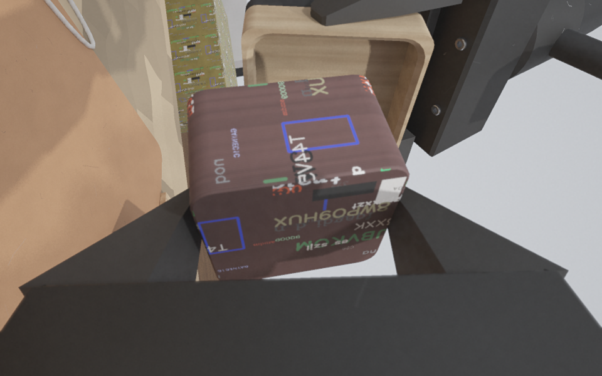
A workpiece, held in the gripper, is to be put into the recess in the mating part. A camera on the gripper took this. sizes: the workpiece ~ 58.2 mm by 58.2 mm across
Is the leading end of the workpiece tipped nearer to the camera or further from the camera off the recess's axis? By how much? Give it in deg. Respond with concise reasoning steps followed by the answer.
If it were straight, the workpiece would be seen about 44° from end-on
It's seen about 49° from end-on
Its rear end leans 49 - 44 = 5° further from the camera, so its leading end points nearer to the camera
Final answer: 5° nearer
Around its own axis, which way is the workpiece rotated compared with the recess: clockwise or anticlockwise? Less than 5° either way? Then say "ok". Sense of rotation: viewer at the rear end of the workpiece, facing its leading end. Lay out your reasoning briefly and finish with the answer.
Across its leading end, its midline runs from (202,154) to (357,135)
Matched to the recess, that would run from (202,152) to (357,137)
So it's rolled about 2° anticlockwise
Final answer: ok
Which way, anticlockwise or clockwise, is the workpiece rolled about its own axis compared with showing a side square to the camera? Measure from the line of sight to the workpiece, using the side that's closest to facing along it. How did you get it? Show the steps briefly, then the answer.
Across its leading end, its midline runs from (202,154) to (357,135)
Square to the camera, that would run from (205,161) to (358,128)
So it's rolled about 7° clockwise
Final answer: clockwise
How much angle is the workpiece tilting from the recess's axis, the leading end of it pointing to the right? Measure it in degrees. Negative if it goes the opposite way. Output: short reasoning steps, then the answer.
Leading end at (282,144)
30 mm back along its center line: (297,214)
If it were straight, that would be at (281,211)
The difference has a component of 15.0 px to the right
At about 3.16 px/mm, that's 15.0 / 3.16 = 4.7 mm
Its rear end leans asin(4.7 / 30) = 9° that way, so its leading end points to the left
Final answer: -9
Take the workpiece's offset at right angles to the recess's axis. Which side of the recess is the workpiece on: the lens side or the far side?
the lens side
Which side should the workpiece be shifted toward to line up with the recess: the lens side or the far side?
the far side
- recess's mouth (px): (329,110)
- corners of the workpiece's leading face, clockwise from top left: (185,91), (371,72), (347,180), (215,198)
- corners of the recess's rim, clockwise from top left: (251,38), (424,44), (385,162), (257,160)
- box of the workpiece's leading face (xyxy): [185, 72, 371, 198]
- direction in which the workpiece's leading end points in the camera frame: [-0.19, -0.81, 0.56]
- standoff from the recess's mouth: 19.3 mm
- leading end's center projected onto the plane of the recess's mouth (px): (282,110)
